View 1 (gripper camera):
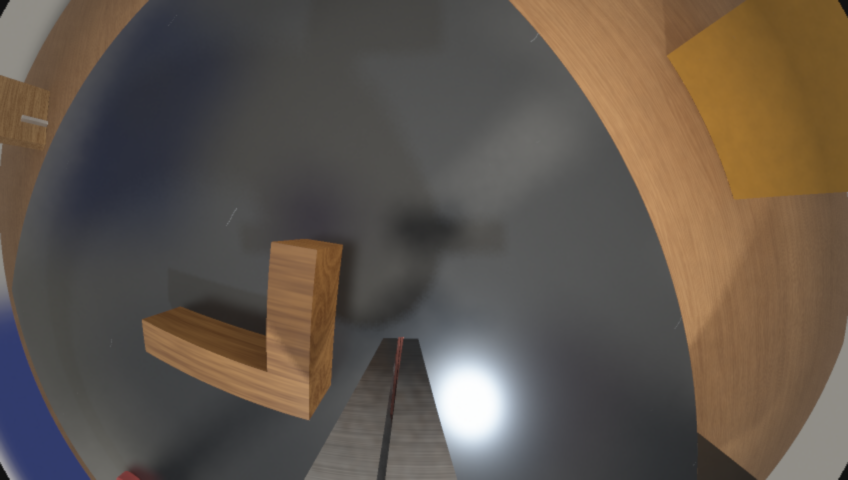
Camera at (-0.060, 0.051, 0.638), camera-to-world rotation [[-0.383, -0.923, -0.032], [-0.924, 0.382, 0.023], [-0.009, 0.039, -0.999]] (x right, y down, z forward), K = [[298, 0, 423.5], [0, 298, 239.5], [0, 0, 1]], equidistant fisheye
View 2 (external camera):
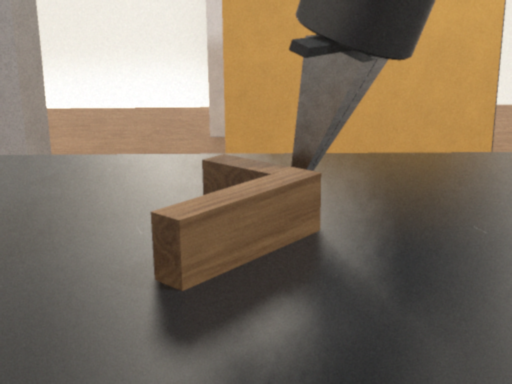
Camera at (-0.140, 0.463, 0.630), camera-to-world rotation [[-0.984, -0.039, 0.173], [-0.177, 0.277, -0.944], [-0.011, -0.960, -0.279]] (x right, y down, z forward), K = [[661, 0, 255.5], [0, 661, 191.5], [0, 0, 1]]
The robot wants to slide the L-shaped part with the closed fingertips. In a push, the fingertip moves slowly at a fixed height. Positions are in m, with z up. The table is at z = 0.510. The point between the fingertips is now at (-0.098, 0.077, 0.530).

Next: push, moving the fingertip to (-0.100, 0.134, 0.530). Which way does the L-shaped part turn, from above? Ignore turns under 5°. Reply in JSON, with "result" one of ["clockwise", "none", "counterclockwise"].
{"result": "clockwise"}

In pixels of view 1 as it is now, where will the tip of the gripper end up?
(288, 385)

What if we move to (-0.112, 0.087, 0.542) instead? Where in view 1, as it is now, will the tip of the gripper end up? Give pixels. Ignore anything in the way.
(389, 395)

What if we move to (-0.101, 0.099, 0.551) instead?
(341, 392)

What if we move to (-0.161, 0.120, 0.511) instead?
(380, 450)
